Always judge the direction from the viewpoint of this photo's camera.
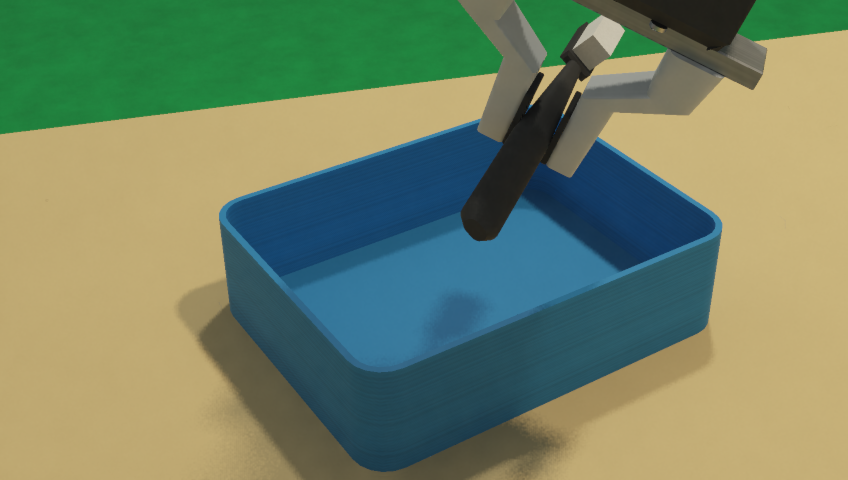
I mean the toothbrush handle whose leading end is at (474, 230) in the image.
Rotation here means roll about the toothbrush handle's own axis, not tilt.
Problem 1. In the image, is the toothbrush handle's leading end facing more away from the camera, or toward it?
Toward
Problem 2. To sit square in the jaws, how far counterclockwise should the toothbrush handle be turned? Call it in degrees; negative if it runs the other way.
25
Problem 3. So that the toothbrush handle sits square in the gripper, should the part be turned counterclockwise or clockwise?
Counterclockwise
